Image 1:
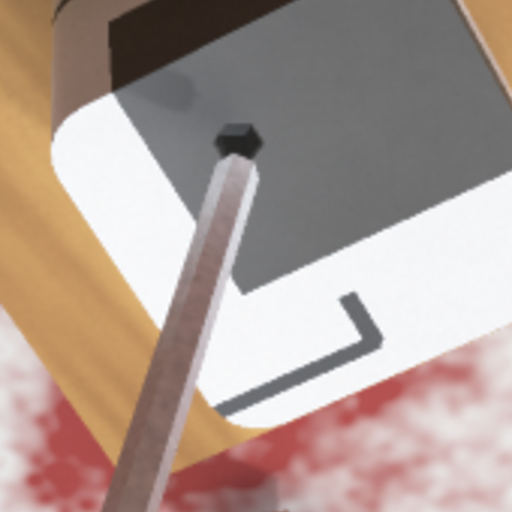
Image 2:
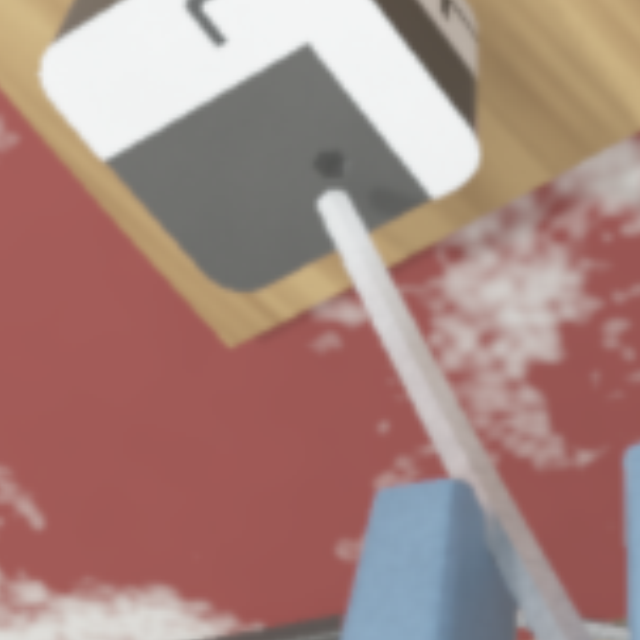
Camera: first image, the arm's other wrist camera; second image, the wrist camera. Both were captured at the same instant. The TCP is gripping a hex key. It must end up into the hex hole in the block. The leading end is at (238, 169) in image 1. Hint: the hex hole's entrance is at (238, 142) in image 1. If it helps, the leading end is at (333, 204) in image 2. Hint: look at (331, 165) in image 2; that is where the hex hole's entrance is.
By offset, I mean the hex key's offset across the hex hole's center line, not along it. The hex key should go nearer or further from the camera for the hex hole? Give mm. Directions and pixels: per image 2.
Nearer, 0.8 mm.
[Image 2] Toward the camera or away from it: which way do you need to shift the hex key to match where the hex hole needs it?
Toward
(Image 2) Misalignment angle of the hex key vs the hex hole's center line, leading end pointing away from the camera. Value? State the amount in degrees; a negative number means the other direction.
13
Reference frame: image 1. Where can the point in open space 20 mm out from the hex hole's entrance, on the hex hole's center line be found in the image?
(262, 276)
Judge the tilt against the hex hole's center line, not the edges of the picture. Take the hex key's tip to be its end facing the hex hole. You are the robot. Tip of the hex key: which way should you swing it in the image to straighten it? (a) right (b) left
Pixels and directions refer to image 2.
a
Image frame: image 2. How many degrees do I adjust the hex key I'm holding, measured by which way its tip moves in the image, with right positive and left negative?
14°
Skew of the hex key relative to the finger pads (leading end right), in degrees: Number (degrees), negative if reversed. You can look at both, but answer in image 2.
-21
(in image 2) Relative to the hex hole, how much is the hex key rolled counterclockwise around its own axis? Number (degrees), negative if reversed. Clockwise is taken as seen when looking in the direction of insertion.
-17
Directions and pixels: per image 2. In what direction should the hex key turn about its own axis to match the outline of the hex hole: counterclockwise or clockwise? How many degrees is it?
17° counterclockwise
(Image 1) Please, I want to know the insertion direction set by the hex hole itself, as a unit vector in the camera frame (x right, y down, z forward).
[0.06, -0.41, 0.91]
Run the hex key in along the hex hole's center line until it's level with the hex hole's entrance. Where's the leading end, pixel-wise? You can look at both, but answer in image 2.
(337, 173)
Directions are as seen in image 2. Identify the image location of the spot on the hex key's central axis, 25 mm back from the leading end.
(387, 311)
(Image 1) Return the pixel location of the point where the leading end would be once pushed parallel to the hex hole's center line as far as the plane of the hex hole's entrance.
(232, 133)
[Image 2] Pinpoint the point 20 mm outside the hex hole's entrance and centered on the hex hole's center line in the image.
(317, 278)
